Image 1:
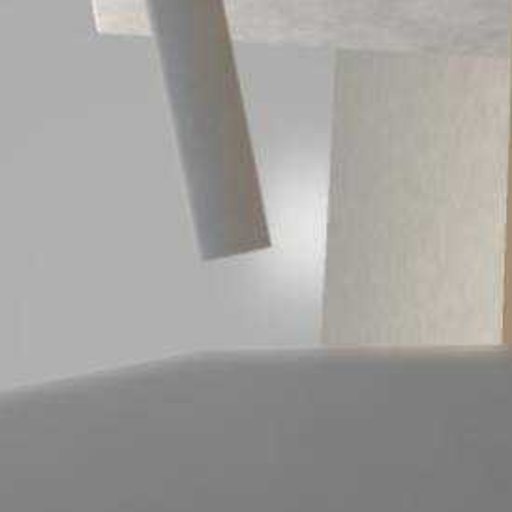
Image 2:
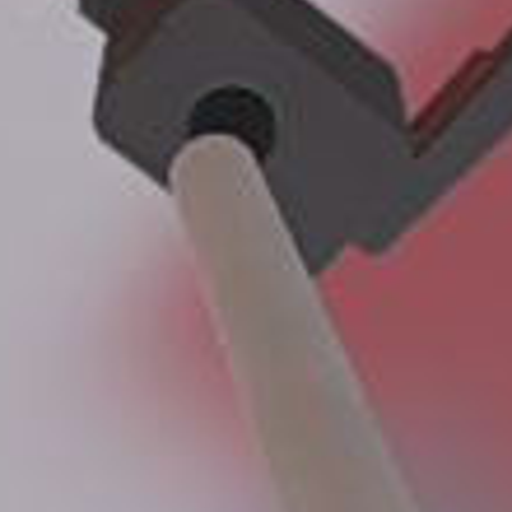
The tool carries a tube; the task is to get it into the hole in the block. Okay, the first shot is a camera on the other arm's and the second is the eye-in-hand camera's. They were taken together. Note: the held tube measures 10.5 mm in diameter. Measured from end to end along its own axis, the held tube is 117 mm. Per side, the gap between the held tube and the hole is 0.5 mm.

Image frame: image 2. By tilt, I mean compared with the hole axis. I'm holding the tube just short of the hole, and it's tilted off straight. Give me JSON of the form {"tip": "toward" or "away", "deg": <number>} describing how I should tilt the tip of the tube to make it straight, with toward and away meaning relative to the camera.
{"tip": "toward", "deg": 2.9}
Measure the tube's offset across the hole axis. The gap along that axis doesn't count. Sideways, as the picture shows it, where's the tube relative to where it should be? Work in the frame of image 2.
Too far left
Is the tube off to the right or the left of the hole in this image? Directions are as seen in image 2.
The left
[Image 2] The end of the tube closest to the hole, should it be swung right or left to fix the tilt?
It should be swung right.
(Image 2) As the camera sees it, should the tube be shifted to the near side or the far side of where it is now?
the far side
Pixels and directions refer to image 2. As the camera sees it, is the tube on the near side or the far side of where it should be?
the near side
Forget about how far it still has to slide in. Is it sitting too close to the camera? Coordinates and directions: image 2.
Yes
